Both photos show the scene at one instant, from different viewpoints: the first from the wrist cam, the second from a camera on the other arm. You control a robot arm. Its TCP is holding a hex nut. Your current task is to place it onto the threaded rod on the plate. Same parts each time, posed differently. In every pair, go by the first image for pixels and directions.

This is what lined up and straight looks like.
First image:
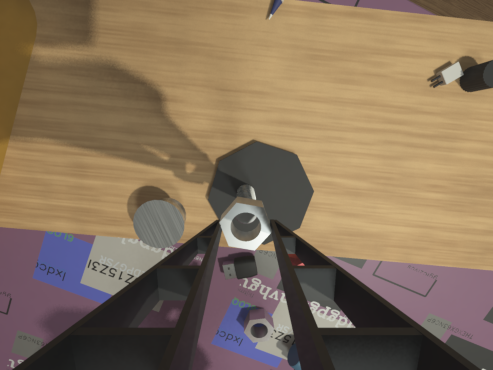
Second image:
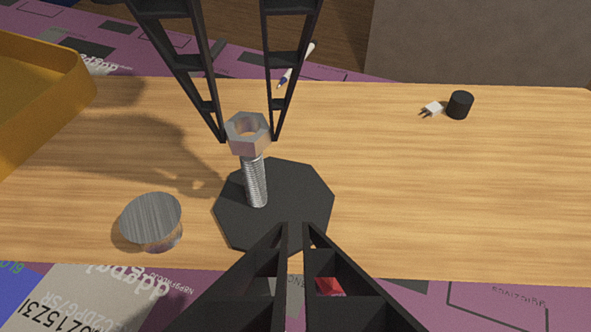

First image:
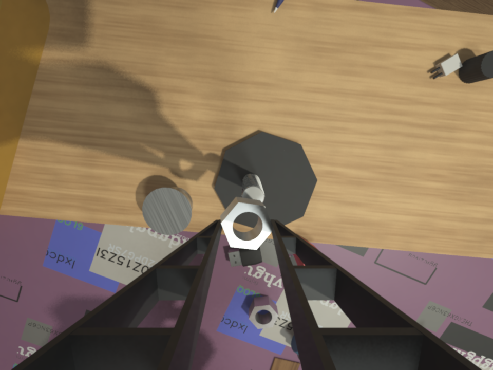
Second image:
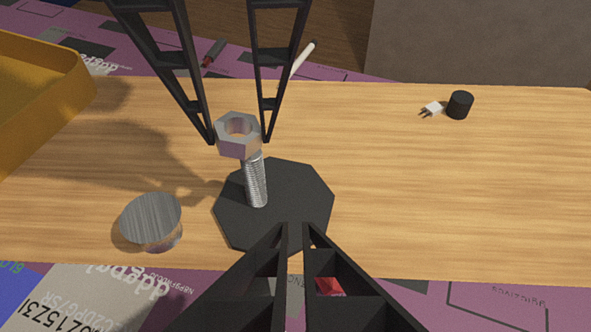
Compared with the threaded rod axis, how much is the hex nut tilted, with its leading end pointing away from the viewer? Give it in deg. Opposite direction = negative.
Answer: 1
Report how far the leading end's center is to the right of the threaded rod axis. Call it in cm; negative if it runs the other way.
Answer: -0.60
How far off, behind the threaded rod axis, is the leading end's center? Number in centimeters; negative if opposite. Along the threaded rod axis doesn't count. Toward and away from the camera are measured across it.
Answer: 0.85
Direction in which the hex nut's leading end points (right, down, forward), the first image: [-0.14, -0.18, 0.97]
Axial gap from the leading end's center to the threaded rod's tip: 1.87 cm

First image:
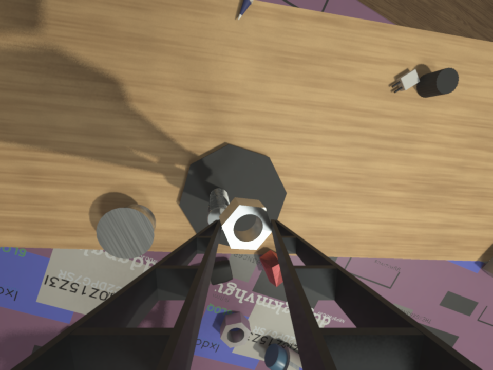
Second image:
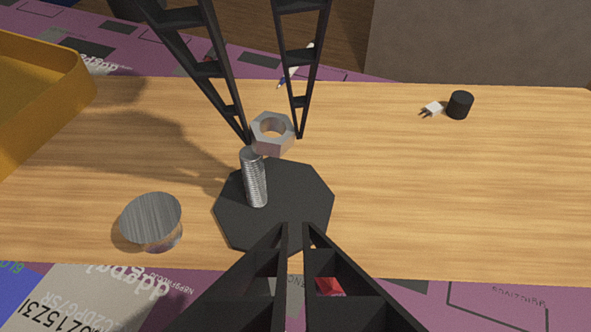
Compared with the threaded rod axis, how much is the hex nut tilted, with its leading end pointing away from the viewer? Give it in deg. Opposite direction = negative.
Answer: -5
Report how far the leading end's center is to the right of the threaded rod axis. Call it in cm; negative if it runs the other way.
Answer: 1.44
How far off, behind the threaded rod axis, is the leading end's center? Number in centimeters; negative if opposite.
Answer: -0.08
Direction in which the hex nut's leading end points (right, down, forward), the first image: [-0.23, -0.27, 0.94]
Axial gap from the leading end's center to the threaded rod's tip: 0.75 cm

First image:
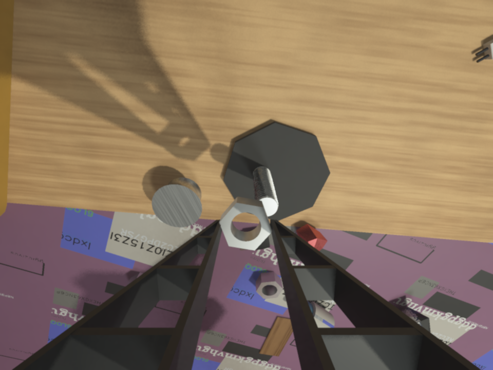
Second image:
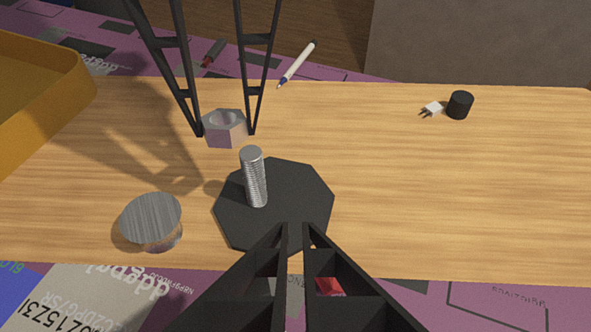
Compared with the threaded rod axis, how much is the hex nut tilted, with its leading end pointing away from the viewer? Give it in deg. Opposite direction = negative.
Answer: 14
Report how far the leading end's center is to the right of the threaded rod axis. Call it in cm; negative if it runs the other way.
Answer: -1.37
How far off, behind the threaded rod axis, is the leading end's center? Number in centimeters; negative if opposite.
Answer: -0.19
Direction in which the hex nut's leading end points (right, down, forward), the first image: [0.00, -0.20, 0.98]
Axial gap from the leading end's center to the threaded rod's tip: 1.45 cm

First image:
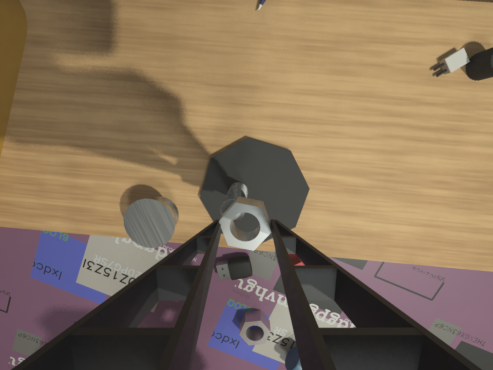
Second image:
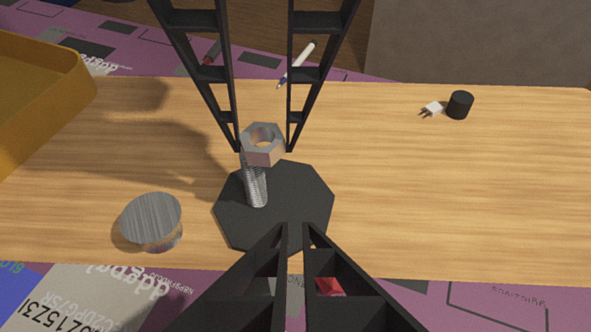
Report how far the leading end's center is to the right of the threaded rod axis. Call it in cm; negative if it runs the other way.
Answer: 0.96
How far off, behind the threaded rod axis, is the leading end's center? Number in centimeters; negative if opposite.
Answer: 0.13
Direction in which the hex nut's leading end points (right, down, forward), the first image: [0.08, -0.20, 0.98]
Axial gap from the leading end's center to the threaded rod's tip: 0.45 cm
